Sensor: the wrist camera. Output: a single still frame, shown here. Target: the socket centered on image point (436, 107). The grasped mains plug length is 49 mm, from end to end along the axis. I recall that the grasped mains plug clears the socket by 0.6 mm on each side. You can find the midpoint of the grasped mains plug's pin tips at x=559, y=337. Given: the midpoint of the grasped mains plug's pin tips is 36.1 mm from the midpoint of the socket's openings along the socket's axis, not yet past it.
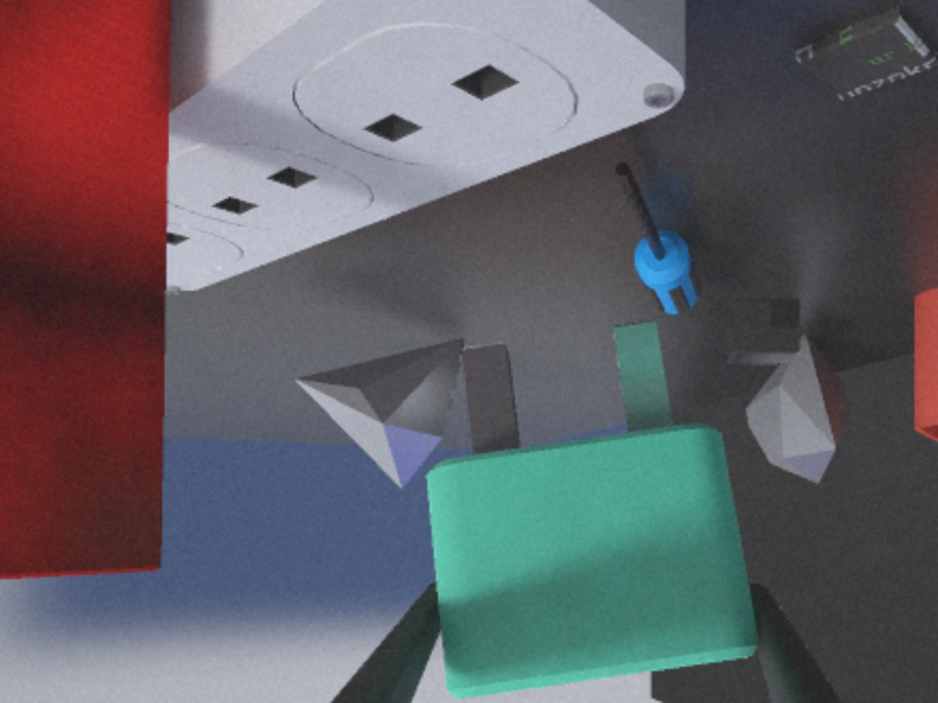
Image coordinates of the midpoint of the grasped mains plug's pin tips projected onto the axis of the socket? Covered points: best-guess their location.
x=433, y=342

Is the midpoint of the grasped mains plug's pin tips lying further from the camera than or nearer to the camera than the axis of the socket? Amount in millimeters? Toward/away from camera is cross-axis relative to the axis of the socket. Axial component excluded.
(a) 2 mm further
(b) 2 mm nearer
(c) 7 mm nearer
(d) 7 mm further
c

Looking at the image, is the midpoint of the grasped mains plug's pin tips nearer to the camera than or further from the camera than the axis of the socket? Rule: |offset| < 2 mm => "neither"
Nearer

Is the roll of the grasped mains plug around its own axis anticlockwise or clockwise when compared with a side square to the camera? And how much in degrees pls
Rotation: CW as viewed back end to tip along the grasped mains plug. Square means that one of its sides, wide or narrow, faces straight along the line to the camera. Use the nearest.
2.2 deg anticlockwise

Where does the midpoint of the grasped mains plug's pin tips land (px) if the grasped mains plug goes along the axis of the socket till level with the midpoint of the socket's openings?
x=561, y=94

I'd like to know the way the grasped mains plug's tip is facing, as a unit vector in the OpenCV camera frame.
[-0.14, -0.97, 0.22]

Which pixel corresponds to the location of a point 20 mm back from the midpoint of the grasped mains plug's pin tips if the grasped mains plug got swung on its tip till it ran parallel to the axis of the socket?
x=558, y=474

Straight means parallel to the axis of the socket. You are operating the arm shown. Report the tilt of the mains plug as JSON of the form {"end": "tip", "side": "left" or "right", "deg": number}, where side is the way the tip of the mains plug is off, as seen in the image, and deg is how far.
{"end": "tip", "side": "left", "deg": 6.7}

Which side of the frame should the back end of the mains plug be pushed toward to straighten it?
Left

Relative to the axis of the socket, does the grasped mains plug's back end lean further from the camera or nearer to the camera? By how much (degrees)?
13.0 deg nearer

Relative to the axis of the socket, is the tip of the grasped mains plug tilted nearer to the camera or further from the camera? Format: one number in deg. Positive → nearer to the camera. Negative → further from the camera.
-13.0

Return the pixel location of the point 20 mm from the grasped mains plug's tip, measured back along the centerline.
x=577, y=468

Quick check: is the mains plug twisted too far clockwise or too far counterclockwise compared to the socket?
clockwise
